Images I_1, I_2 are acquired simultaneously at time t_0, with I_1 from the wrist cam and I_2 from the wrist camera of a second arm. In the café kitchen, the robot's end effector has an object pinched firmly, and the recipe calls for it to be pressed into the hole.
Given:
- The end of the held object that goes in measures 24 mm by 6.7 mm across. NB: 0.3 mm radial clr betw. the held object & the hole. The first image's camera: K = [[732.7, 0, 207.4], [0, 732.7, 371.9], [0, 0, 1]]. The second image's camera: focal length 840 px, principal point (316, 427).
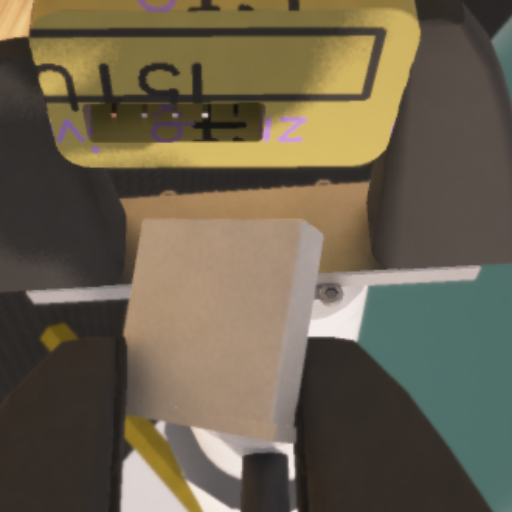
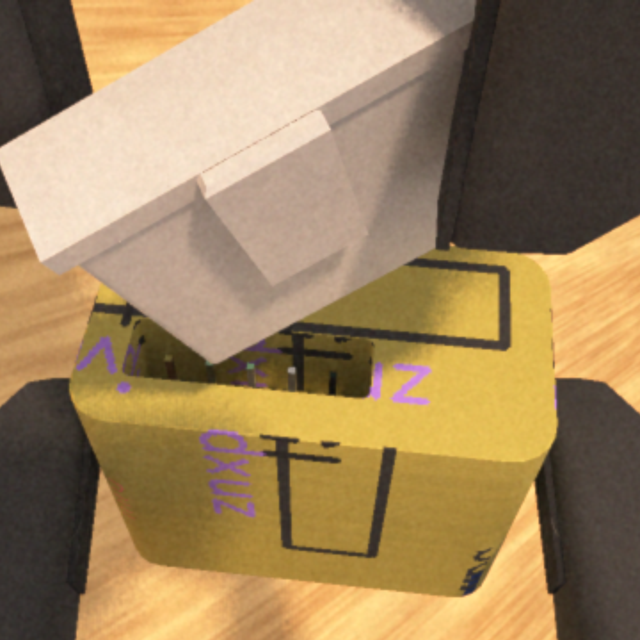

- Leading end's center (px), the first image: (230, 225)
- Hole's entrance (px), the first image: (174, 123)
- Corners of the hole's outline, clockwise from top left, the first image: (81, 103), (266, 102), (262, 141), (89, 142)
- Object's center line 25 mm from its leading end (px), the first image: (198, 416)
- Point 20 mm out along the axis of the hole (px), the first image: (172, 243)
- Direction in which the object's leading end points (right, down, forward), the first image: [0.16, -0.99, 0.04]
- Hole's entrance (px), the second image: (249, 357)
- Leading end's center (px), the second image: (324, 264)
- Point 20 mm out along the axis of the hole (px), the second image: (235, 206)
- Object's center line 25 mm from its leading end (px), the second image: (234, 99)
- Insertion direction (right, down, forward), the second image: [-0.01, 0.52, 0.85]
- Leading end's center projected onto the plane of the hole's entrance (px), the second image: (321, 377)
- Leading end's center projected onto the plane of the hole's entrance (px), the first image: (228, 131)
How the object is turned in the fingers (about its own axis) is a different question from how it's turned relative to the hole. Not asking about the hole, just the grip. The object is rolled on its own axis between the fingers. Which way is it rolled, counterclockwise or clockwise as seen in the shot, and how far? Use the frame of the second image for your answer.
Counterclockwise, 32°
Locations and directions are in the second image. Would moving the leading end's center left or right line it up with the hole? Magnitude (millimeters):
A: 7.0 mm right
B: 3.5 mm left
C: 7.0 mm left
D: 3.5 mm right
C
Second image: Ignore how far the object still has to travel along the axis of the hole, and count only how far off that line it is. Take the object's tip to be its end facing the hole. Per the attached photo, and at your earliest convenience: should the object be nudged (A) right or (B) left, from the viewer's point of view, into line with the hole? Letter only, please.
B
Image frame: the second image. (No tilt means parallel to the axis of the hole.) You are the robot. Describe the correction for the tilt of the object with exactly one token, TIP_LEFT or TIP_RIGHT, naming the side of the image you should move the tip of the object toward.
TIP_LEFT
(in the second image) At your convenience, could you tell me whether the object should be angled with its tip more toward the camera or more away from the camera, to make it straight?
Toward
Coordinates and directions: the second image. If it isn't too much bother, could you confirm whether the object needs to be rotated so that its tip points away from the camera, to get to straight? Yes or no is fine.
No
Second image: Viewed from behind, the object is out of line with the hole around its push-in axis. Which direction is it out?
Counterclockwise
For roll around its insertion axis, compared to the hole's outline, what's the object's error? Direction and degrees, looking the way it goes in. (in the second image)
Counterclockwise 30°
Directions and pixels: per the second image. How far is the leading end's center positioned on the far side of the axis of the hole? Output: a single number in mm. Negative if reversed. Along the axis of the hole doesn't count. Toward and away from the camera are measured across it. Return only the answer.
-2.7
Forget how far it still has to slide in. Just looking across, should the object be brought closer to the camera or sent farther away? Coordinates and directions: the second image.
farther away
